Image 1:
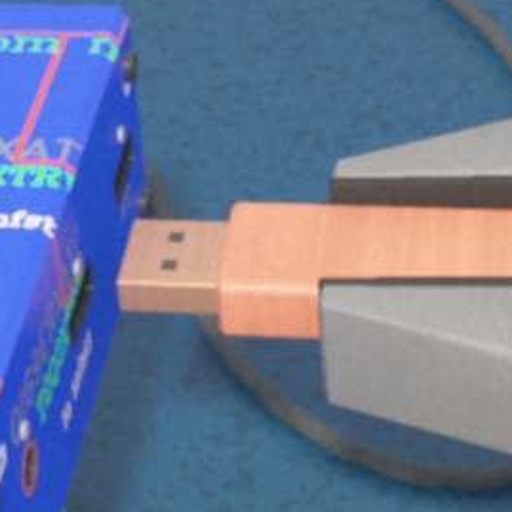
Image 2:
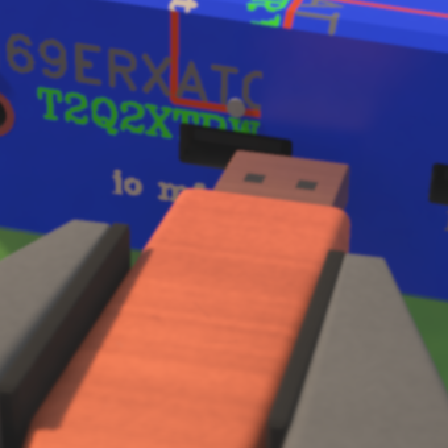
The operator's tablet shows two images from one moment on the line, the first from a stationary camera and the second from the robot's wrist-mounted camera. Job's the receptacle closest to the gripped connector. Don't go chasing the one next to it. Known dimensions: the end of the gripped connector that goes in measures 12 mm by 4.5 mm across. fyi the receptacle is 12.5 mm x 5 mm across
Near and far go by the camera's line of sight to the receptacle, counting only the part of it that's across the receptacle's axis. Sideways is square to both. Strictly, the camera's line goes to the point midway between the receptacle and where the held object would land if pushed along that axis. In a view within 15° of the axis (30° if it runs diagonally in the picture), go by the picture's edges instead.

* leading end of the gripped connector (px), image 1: [126, 264]
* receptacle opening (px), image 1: [81, 304]
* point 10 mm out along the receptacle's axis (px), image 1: [166, 307]
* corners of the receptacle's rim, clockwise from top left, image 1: [89, 254], [94, 288], [73, 355], [68, 321]
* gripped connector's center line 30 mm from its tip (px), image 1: [381, 273]
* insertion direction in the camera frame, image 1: [-0.99, -0.04, 0.16]
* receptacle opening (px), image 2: [235, 151]
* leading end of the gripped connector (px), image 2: [292, 175]
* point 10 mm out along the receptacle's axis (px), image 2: [208, 194]
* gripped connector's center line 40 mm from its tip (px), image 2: [173, 417]
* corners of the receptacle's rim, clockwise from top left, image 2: [179, 121], [293, 139], [290, 180], [178, 162]
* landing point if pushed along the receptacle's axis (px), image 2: [301, 158]
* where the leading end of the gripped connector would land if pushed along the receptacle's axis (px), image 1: [93, 263]

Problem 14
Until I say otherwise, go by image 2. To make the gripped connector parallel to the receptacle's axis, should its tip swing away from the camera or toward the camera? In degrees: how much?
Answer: 0°

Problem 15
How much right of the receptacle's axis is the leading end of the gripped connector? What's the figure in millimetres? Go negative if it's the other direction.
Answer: 6.5

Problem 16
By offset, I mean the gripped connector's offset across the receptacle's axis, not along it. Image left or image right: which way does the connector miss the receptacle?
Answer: Image right

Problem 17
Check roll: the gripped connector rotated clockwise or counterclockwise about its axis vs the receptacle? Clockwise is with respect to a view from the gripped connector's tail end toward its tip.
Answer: counterclockwise

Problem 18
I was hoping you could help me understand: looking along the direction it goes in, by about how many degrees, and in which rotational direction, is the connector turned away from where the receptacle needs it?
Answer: 2° counterclockwise
